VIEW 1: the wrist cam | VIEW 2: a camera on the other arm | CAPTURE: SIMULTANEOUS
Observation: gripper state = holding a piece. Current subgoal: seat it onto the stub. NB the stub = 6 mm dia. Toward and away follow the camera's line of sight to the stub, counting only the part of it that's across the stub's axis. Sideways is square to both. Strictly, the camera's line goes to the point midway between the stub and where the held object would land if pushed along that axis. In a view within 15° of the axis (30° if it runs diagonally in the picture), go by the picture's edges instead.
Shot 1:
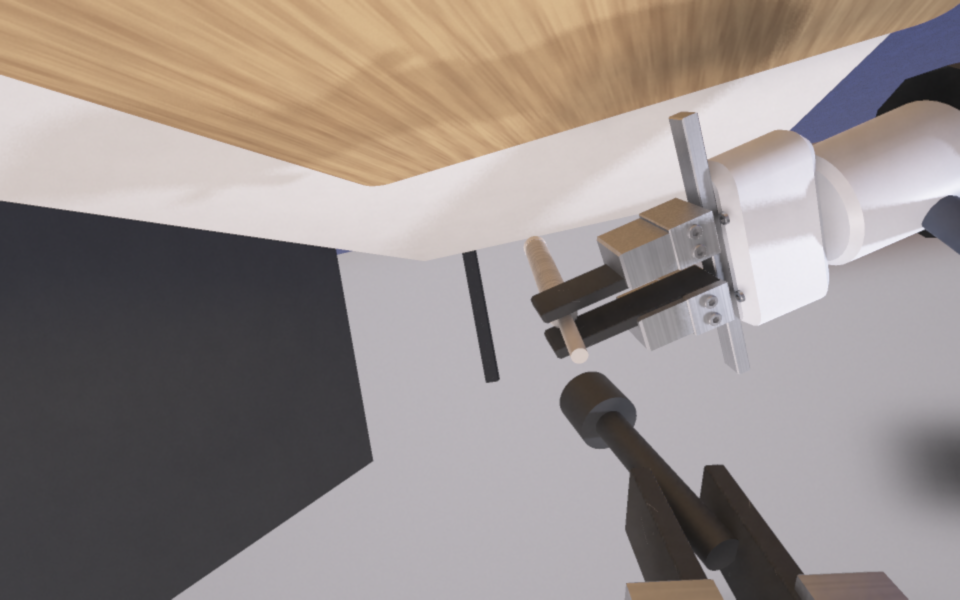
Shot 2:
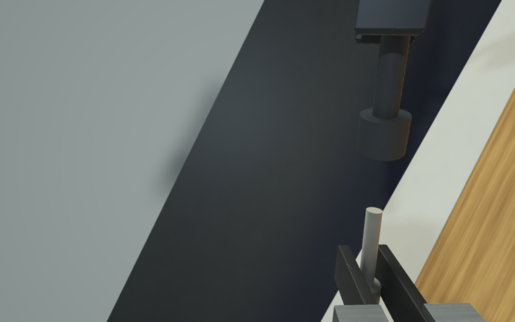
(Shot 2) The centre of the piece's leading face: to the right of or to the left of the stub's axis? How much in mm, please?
0 mm
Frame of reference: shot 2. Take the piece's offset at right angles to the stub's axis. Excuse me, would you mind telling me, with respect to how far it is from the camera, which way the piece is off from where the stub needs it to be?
Too far from the camera
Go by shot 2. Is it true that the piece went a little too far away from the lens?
Yes
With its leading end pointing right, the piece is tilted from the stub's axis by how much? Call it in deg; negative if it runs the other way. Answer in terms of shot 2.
-0.9
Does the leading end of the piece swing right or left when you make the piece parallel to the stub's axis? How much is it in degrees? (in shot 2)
right, 0.9 deg
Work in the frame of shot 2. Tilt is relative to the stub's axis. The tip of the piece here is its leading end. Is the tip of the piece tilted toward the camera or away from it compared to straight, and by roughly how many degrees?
Away from the camera, 15.5°
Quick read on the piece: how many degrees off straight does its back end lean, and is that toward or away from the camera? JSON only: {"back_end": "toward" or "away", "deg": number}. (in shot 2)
{"back_end": "toward", "deg": 15.5}
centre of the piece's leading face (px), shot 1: (585, 395)
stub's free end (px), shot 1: (579, 355)
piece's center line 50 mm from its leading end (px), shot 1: (692, 519)
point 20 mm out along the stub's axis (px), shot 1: (592, 388)
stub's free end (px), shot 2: (374, 210)
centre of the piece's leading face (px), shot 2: (380, 150)
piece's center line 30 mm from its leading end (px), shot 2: (390, 70)
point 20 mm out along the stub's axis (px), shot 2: (380, 161)
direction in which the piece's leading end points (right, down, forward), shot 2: [0.09, 0.87, 0.48]
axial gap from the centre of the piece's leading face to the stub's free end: 24 mm
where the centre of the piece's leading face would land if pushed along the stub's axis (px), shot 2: (373, 207)
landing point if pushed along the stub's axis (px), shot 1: (570, 356)
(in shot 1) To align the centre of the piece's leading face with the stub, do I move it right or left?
right
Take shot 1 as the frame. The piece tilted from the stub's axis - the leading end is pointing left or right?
left
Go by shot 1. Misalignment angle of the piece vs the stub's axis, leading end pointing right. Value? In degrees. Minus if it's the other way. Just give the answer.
-14.3
